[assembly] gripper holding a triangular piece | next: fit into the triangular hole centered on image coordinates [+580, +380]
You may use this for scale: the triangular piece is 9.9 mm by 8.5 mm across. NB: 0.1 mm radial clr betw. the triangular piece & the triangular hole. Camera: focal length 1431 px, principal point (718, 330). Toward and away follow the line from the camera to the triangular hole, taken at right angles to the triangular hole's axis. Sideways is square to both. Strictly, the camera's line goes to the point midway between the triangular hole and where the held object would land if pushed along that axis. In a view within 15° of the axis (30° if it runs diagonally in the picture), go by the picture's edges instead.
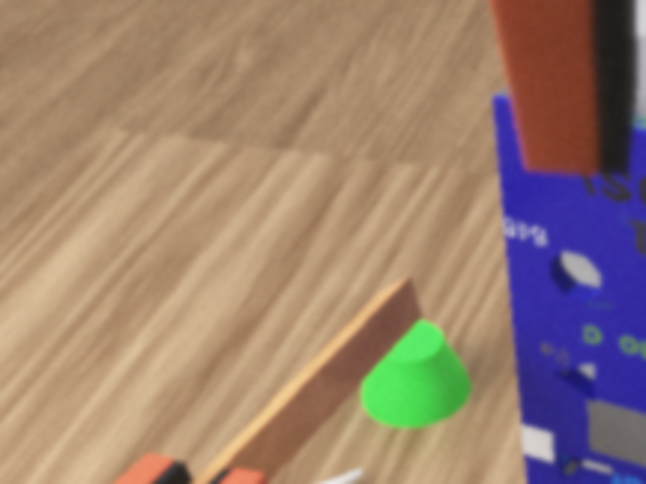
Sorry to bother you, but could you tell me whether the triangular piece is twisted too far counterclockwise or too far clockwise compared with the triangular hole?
Counterclockwise
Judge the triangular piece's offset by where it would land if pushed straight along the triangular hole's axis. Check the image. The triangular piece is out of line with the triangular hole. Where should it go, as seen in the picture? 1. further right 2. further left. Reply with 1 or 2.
1
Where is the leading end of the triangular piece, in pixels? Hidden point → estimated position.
(406, 293)
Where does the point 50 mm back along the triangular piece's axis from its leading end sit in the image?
(249, 455)
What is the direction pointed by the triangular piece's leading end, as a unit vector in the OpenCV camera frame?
[0.37, -0.57, 0.73]
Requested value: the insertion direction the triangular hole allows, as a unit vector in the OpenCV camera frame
[0.37, -0.57, 0.73]
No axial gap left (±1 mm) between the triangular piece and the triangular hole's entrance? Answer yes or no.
no
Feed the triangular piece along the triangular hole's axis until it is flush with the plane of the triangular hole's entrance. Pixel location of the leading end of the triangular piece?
(423, 275)
